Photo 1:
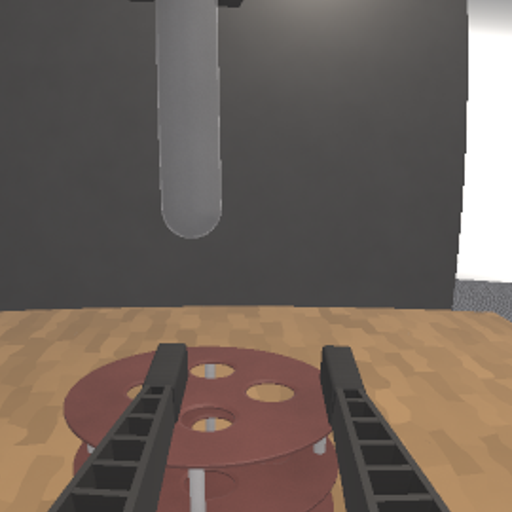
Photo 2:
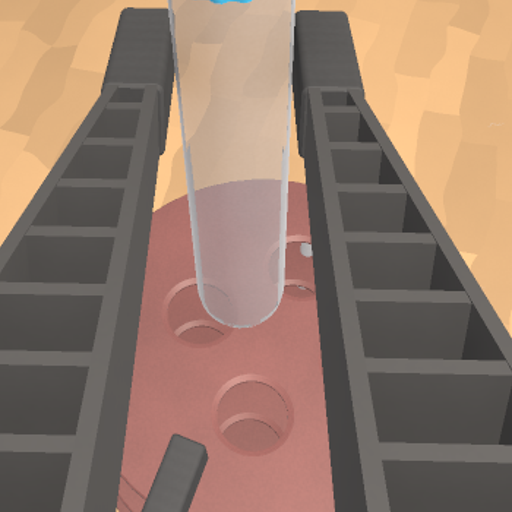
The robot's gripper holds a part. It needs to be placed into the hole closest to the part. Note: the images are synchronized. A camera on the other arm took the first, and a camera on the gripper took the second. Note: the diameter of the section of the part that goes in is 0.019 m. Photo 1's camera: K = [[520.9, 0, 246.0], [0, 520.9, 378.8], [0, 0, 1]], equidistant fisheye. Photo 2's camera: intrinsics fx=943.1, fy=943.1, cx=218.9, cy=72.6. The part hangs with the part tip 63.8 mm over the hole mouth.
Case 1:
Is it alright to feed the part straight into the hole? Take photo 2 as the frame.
Not yet. Move the part 4.2 mm to the right. Then push it straight in.
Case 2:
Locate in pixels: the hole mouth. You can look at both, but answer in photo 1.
(207, 416)
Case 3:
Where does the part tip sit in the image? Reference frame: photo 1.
(192, 237)
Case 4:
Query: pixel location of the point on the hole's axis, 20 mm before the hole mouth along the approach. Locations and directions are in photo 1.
(206, 364)
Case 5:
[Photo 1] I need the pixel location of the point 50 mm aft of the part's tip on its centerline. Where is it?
(188, 82)
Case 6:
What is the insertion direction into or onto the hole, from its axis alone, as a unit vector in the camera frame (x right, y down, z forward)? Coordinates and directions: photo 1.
[-0.01, 0.93, 0.38]
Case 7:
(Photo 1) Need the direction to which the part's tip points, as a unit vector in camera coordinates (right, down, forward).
[0.02, 0.92, 0.39]
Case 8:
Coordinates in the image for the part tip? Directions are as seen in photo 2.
(241, 303)
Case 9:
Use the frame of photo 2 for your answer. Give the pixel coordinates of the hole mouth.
(252, 414)
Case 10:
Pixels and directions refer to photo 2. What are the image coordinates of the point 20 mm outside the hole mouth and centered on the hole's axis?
(254, 384)
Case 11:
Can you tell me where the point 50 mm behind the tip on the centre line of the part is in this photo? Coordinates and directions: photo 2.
(237, 177)
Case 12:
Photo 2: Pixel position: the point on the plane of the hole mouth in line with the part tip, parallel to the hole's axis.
(237, 412)
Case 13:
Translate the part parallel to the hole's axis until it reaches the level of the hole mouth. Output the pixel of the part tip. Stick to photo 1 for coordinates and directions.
(196, 417)
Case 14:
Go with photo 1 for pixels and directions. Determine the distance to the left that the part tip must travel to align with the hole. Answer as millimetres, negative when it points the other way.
-4.2
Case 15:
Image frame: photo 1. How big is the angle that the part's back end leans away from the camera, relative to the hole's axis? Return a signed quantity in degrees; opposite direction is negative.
-0.7
